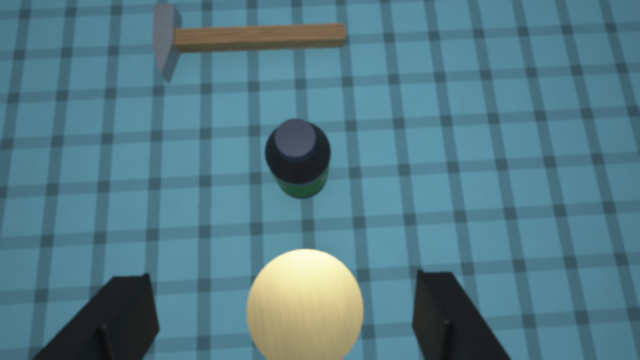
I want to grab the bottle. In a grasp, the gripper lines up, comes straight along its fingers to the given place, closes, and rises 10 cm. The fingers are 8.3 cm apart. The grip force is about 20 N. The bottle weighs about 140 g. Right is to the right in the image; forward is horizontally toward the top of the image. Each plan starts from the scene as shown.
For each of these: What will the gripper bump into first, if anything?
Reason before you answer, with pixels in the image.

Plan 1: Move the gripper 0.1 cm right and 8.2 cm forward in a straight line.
Path of the gripper's tip: (285, 300) to (292, 66)
Height above the table: 22.1 cm to 22.1 cm
Nothing is in the way.
Answer: Nothing

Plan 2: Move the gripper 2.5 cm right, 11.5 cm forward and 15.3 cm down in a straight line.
Path of the gripper's tip: (285, 300) to (334, 129)
Height above the table: 22.1 cm to 6.8 cm
After 15.9 cm, a finger hits the bottle at (275, 156).
Answer: The bottle
